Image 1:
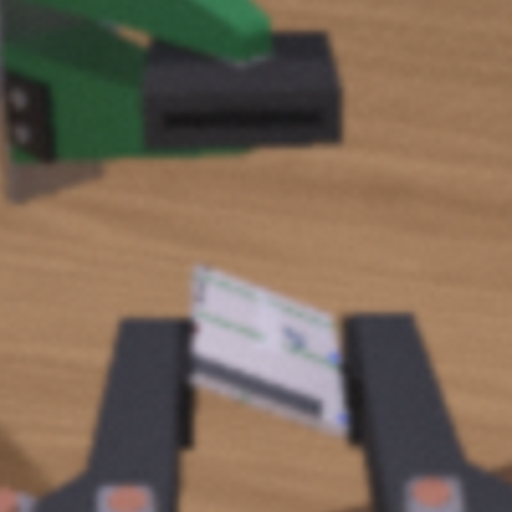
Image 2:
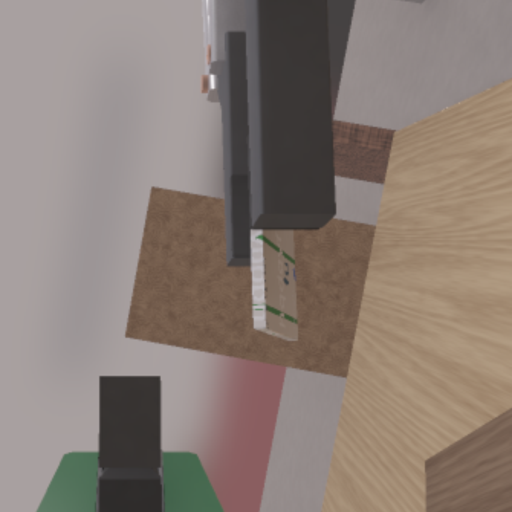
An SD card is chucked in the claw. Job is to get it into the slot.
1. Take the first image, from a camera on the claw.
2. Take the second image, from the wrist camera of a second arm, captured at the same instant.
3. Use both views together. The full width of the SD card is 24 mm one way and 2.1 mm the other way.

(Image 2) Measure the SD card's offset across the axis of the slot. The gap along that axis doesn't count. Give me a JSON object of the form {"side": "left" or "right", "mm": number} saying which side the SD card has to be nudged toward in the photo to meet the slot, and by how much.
{"side": "left", "mm": 26.6}
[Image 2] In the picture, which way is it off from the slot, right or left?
right
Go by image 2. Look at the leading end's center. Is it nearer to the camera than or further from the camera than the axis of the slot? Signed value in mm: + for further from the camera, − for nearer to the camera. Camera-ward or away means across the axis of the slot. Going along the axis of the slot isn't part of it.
5.3
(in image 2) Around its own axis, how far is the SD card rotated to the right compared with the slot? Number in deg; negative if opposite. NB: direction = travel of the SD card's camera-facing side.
-25.4
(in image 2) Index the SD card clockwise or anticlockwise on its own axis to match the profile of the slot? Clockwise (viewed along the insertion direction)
Anticlockwise
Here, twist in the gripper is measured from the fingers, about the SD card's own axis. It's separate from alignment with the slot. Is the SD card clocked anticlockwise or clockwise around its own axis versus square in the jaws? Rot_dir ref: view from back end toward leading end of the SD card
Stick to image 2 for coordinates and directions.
Clockwise
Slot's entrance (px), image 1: (242, 120)
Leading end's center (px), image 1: (263, 295)
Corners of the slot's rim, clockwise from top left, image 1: (163, 114), (321, 110), (321, 127), (164, 130)
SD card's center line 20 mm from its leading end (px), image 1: (267, 361)
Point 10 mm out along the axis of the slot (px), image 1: (243, 144)
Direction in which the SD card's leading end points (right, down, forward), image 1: [-0.01, -0.53, 0.85]
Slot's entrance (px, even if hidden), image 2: (130, 379)
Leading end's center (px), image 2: (277, 335)
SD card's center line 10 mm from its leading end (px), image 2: (275, 281)
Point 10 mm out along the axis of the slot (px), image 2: (130, 323)
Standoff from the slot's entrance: 8.2 mm
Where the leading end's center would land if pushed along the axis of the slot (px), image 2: (279, 380)
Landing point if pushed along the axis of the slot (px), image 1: (261, 271)
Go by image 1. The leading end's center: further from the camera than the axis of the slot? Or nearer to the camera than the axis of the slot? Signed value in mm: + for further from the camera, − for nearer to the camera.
27.1
